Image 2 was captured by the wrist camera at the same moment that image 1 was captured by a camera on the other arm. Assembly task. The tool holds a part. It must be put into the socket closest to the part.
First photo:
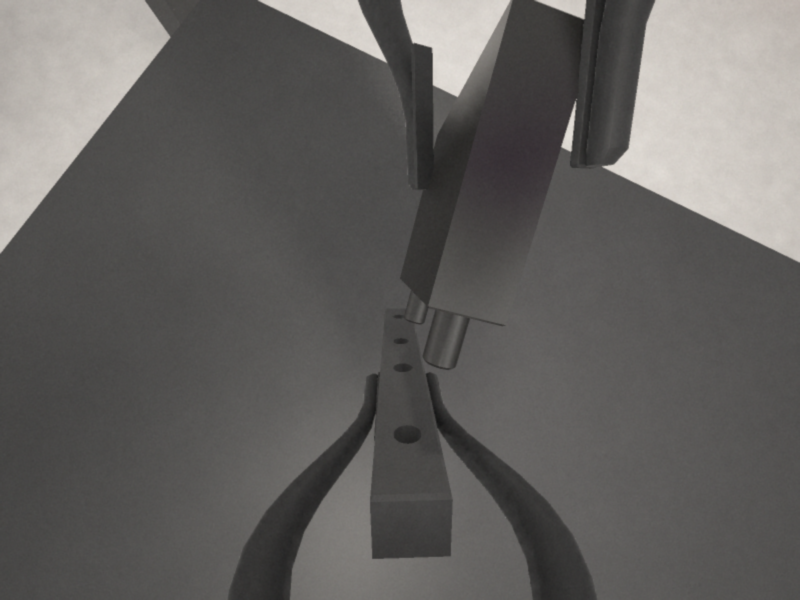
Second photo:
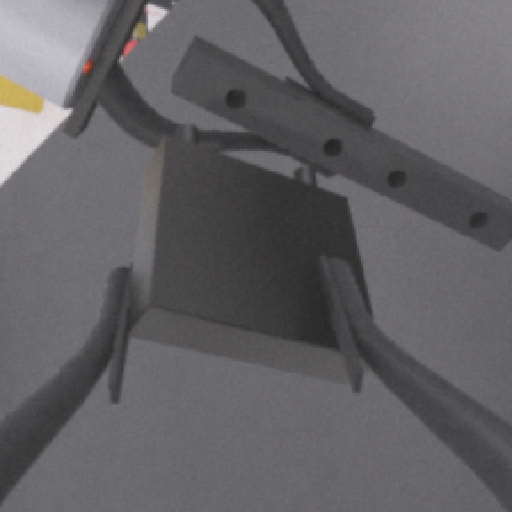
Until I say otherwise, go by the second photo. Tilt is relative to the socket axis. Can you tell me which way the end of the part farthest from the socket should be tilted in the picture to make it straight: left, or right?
Right
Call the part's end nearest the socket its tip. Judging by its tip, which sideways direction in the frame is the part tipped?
Right
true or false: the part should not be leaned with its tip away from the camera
false
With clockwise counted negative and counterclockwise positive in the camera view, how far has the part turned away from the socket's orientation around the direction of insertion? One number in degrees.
+3°
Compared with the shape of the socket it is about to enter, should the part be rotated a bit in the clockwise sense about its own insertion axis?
Yes
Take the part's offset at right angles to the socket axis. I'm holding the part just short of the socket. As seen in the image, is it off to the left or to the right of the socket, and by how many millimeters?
To the left, 14 mm
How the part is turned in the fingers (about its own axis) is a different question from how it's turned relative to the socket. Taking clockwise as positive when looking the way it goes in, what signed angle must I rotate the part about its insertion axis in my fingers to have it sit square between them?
-27°
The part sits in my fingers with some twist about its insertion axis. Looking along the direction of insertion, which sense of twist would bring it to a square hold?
Counterclockwise
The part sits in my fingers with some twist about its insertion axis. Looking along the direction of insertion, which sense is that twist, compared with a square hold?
Clockwise
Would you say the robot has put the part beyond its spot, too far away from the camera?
No
